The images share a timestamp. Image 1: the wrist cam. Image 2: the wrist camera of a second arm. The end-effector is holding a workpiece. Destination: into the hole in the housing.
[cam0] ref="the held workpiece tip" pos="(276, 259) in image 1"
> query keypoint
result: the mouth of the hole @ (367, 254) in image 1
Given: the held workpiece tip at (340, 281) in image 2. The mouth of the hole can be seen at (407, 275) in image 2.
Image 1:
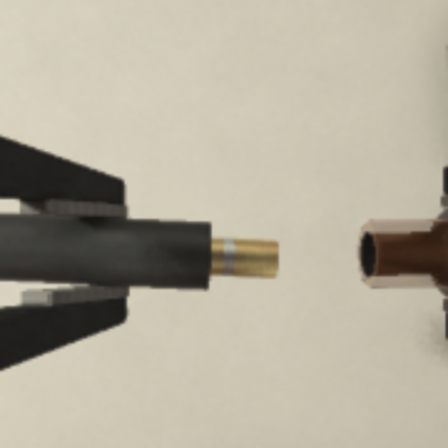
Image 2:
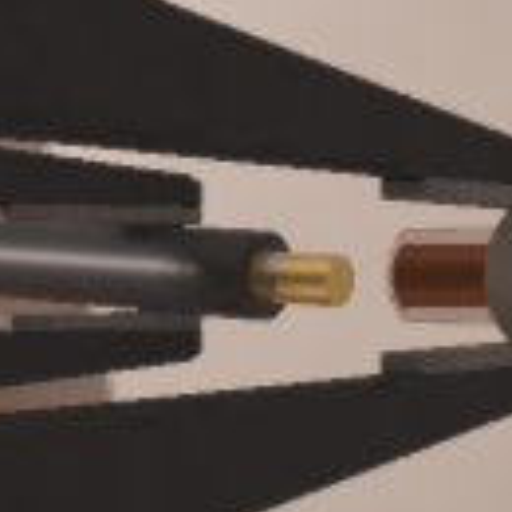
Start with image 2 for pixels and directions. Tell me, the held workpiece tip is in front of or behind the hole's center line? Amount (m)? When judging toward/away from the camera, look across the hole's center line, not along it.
Behind, 0.0063 m
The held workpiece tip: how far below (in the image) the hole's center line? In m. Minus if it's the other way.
+0.0006
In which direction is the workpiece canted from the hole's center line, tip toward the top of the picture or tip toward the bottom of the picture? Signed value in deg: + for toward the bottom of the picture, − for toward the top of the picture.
+3
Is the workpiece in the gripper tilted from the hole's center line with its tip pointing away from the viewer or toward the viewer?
Toward
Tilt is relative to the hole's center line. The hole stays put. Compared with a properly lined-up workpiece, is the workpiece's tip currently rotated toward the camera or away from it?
The tip is rotated 5° toward the camera.
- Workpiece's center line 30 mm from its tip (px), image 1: (63, 249)
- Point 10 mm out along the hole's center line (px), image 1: (294, 255)
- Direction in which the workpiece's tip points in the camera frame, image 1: [1.00, 0.05, -0.02]
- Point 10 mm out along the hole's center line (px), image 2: (316, 275)
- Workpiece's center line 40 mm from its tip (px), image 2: (54, 260)
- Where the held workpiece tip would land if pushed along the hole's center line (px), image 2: (436, 281)
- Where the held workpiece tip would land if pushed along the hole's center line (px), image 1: (352, 258)
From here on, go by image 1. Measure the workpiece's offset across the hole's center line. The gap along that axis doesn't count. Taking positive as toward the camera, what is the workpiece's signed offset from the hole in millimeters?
-6.3 mm
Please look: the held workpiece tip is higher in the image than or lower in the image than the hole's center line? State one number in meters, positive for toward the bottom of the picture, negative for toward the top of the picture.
+0.0005
